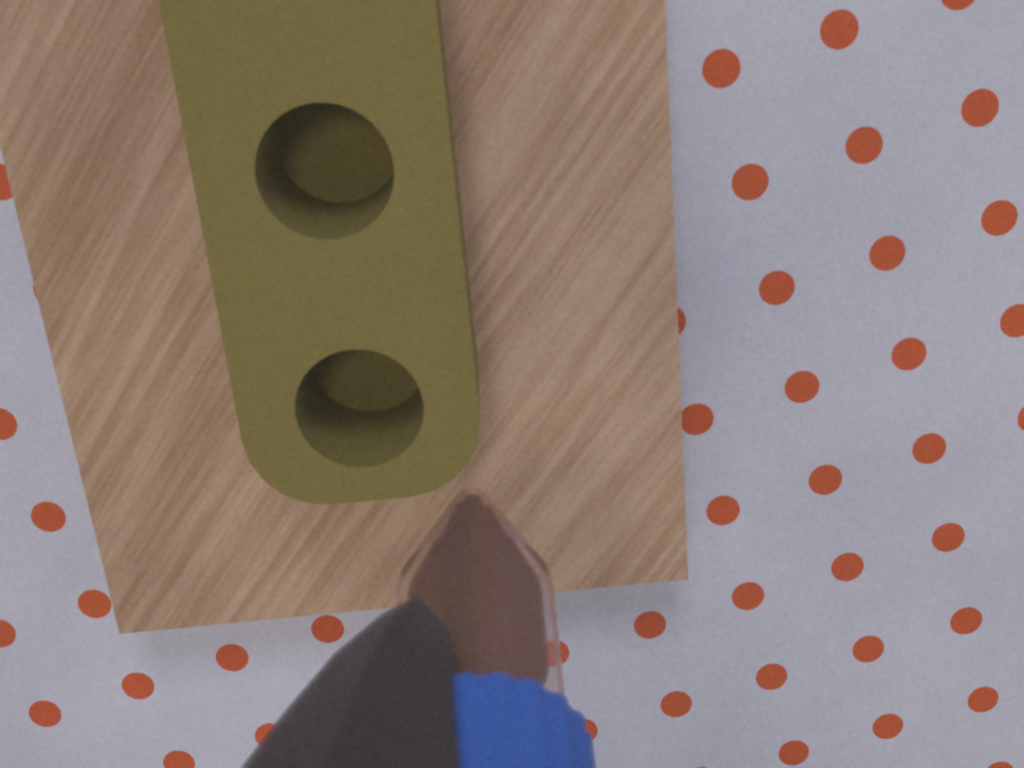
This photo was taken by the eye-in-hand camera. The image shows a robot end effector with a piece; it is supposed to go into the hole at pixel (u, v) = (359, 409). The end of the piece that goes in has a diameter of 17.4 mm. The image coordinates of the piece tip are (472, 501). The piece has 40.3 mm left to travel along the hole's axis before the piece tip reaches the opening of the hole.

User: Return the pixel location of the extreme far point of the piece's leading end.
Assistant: (470, 515)

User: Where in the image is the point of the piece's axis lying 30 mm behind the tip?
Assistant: (477, 690)

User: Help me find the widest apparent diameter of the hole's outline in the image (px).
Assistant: 129 px

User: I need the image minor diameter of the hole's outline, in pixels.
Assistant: 117 px

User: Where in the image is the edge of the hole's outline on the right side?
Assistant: (423, 414)

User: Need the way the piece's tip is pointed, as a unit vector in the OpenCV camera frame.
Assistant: [-0.04, -0.56, 0.83]

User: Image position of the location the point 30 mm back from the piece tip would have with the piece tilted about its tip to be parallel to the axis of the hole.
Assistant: (474, 643)

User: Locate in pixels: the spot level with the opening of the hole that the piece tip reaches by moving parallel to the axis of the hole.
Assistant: (469, 376)

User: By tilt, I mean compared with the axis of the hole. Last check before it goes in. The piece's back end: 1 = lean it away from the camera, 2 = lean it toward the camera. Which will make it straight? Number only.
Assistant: 2

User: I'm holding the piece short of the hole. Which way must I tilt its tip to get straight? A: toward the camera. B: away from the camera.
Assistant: B

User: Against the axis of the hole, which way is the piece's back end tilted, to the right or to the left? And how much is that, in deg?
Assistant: right, 2 deg

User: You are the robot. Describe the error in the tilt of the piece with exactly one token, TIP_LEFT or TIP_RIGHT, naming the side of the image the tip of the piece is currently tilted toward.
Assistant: TIP_LEFT

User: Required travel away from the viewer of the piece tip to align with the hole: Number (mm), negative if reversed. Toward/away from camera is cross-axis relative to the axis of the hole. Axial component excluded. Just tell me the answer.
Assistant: +7
